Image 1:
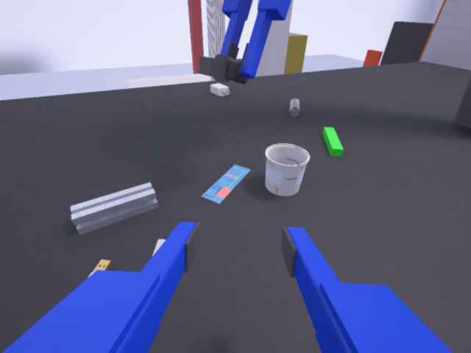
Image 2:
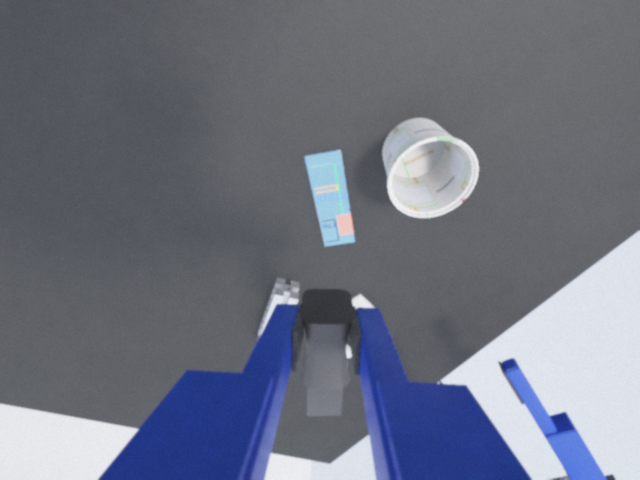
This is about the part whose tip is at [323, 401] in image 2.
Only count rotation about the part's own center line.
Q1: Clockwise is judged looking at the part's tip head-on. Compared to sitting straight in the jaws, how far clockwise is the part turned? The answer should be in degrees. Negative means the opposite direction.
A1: 3

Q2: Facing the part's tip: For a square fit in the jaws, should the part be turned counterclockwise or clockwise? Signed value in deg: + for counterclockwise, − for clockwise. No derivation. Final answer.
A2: 3

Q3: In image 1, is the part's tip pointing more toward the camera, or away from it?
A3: Toward
